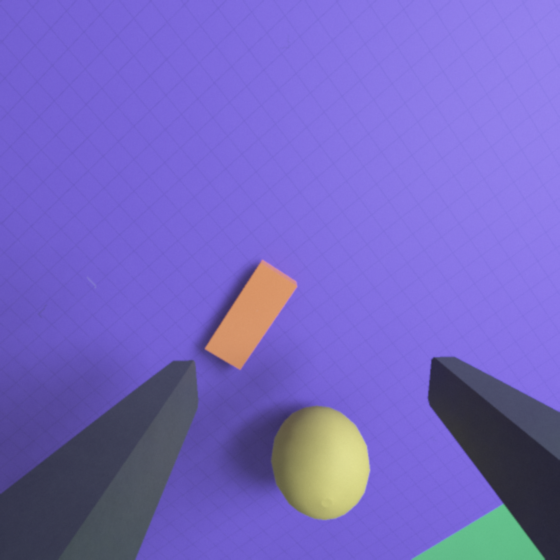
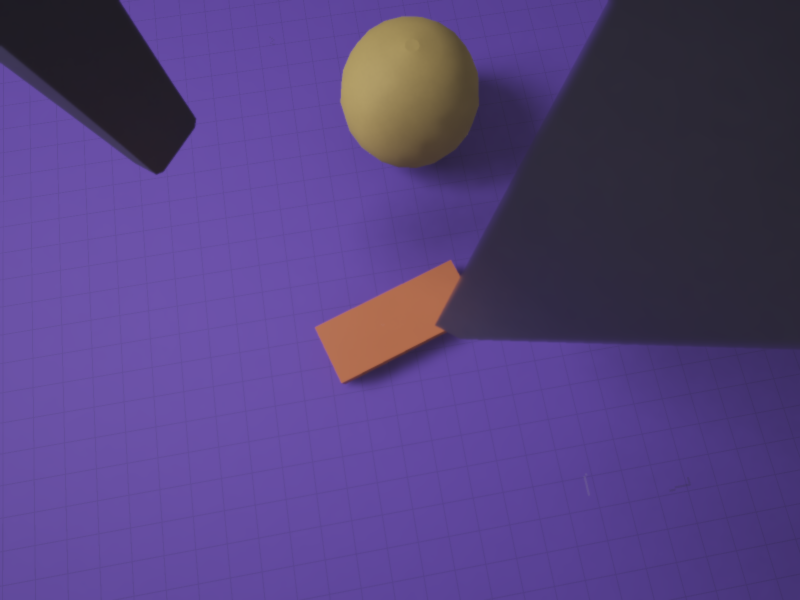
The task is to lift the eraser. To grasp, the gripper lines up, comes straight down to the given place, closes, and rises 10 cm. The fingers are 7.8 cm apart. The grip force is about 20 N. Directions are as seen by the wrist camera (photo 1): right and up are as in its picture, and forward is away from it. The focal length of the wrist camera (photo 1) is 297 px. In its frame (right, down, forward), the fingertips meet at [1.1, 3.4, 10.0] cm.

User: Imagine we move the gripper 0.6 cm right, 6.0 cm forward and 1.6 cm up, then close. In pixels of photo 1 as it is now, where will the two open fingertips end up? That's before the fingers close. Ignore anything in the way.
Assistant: [238, 315] and [383, 313]

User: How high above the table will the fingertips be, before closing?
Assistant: 0.5 cm

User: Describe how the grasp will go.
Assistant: A finger hits the eraser on the way in.
